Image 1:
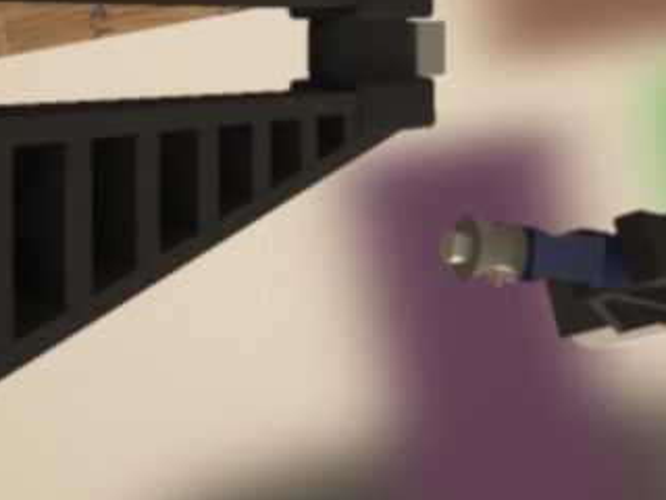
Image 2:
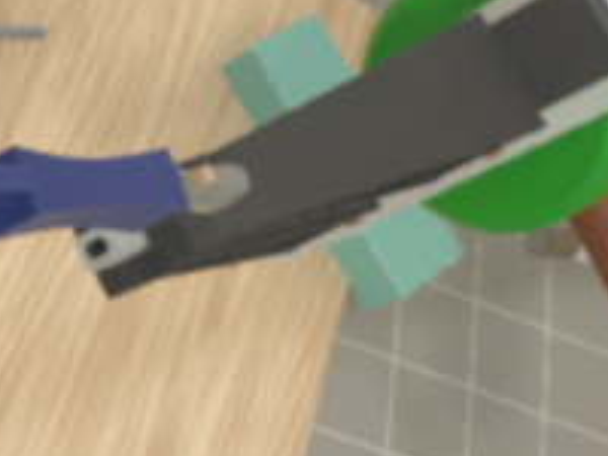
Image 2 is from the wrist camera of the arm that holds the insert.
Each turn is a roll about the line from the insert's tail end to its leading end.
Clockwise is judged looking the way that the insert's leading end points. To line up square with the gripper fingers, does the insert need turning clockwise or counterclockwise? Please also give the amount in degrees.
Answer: 22° clockwise
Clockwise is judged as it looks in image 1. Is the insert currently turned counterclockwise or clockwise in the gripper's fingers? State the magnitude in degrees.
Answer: 22° clockwise
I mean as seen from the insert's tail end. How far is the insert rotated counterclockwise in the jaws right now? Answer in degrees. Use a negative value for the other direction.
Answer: +22
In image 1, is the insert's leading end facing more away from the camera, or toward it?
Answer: Toward
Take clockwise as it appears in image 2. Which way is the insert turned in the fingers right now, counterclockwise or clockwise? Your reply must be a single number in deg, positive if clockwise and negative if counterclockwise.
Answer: -22
